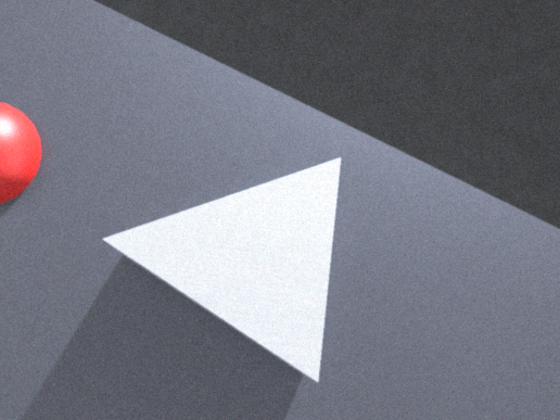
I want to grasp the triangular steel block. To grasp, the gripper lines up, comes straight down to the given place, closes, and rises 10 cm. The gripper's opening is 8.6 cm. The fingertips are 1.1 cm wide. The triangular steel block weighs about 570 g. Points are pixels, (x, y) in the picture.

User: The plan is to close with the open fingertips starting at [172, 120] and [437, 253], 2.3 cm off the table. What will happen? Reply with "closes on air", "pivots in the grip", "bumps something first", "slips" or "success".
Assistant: slips
